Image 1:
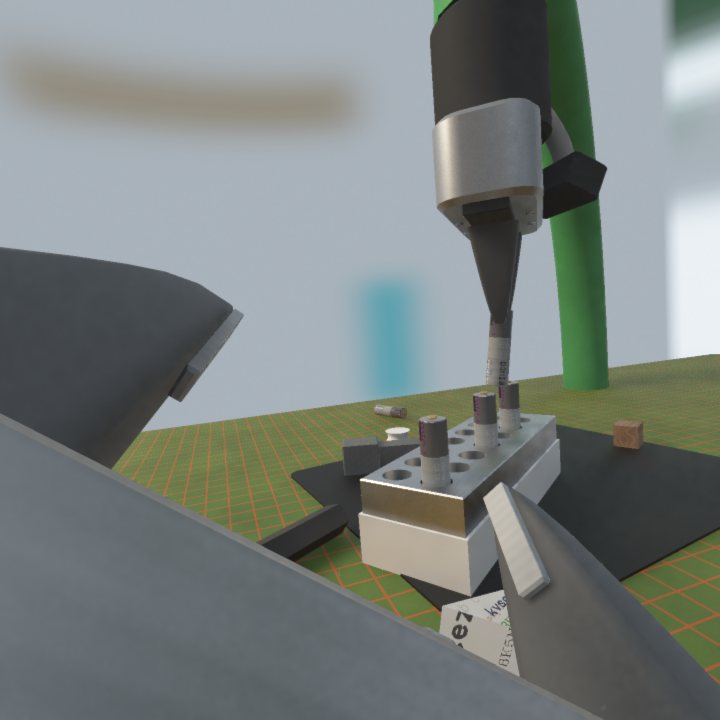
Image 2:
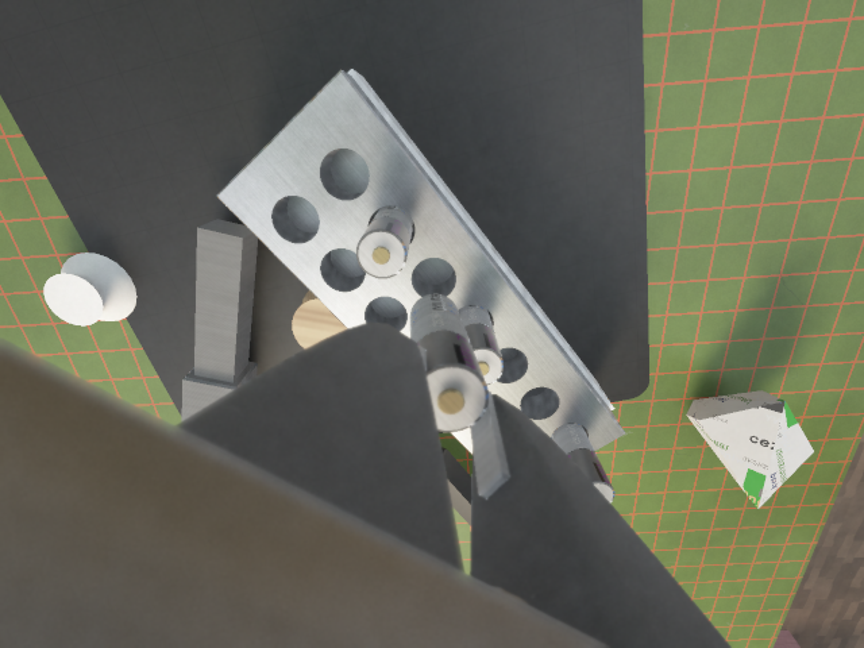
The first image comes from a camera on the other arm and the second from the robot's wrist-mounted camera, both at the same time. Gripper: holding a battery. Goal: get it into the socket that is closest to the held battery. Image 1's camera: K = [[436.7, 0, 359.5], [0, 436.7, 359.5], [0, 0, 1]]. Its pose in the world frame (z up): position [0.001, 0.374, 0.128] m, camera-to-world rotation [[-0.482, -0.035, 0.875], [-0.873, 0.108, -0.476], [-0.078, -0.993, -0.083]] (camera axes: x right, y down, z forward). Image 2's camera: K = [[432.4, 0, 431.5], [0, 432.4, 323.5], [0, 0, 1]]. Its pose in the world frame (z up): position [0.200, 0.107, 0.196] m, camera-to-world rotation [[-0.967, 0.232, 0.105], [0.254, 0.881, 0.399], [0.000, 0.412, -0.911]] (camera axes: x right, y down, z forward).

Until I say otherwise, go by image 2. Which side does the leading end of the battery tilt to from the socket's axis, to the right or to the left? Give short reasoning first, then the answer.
Leading end at [434, 317]
50 mm back along its center line: [450, 399]
If it were straight, that would be at [435, 423]
The difference has a component of 15.0 px to the right
At about 5.43 px/mm, that's 15.0 / 5.43 = 2.8 mm
Its tail end leans asin(2.8 / 50) = 3° that way, so its leading end points to the left
=> Left
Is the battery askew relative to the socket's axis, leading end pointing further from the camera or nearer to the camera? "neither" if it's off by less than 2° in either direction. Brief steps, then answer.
If it were straight, the battery would be seen about 23° from end-on
It's seen about 18° from end-on
Its tail end leans 23 - 18 = 5° nearer to the camera, so its leading end points further from the camera
=> Further
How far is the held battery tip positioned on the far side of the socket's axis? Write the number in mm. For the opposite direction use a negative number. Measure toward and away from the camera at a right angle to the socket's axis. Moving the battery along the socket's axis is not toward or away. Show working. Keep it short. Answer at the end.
Image 2: leading end at [434, 317], socket at [433, 279]
Image 1: leading end at [496, 384], socket at [499, 435]
Let g be the gap along the axis, d the offset away from image 2's camera, and s the offset to the right in image 2
s ≈ 0.0 mm
In image 2 it looks 10.9 mm out along the axis: 0.32 g + 0.95 d = 10.9
In image 1 it looks 33.4 mm out along the axis: 0.96 g - 0.14 d - 0.22 s = 33.4
Solving: g = 34.8 mm, d = -0.2 mm
=> -0.2
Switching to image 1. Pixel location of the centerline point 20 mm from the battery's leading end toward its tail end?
[498, 355]
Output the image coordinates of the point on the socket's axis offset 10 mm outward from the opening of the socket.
[498, 420]
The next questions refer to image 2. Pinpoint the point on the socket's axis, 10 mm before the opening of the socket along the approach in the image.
[433, 288]
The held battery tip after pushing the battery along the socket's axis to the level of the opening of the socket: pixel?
[433, 279]
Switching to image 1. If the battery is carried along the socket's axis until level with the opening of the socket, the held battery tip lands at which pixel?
[499, 435]
